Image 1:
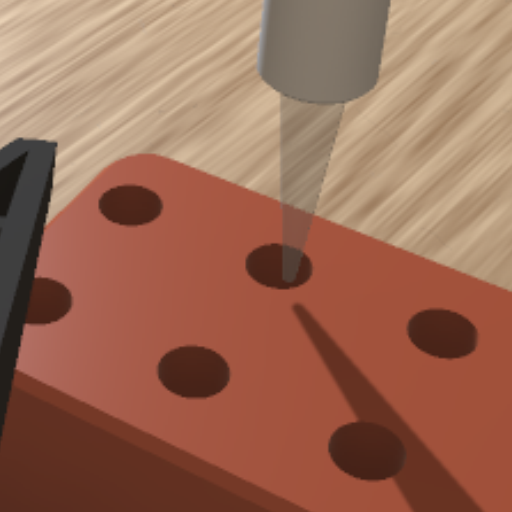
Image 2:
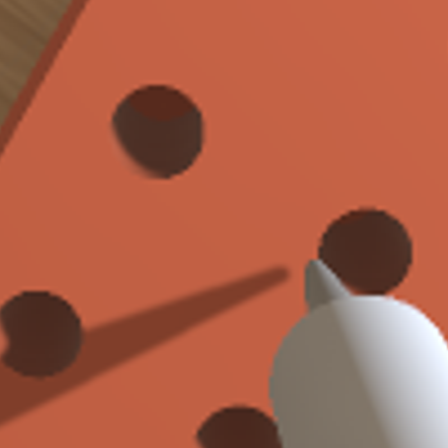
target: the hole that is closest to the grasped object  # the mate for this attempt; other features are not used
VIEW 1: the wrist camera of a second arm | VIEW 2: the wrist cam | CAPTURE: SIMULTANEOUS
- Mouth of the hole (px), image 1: (279, 266)
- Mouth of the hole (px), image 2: (365, 254)
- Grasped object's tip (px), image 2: (314, 268)
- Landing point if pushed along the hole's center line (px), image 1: (287, 291)
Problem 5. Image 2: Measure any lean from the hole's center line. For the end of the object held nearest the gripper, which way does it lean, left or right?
right
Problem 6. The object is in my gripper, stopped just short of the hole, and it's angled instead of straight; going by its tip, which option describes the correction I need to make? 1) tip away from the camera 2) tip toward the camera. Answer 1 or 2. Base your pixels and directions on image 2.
1
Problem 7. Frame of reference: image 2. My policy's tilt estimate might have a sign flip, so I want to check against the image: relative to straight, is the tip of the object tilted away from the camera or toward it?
The tip is tilted toward the camera.
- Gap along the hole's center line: 3.2 mm
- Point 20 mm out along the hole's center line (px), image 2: (380, 297)
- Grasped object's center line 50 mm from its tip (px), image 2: (371, 408)
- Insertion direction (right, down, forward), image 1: [0.00, 0.81, 0.59]
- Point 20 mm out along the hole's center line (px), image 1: (288, 178)
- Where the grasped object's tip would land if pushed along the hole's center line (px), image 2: (312, 261)
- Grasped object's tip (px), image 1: (288, 278)
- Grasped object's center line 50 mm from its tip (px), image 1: (322, 28)
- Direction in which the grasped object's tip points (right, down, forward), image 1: [-0.03, 0.84, 0.55]
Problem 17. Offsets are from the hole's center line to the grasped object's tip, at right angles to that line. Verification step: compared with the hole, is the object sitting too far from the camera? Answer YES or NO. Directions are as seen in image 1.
NO
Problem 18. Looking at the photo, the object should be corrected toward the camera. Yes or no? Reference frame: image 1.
No
